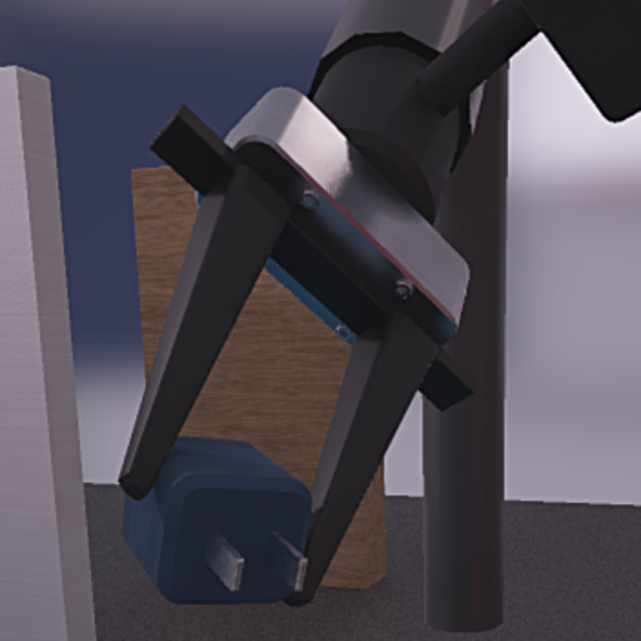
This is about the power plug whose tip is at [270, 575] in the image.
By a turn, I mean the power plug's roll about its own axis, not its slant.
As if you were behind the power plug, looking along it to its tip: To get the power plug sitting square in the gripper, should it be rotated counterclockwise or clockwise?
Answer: counterclockwise
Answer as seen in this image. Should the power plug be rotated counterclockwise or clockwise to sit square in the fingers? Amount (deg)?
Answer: clockwise, 31.3 degrees
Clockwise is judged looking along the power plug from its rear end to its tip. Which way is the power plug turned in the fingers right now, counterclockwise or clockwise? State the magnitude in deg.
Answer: clockwise, 31.3 degrees
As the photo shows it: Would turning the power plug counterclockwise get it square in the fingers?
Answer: no
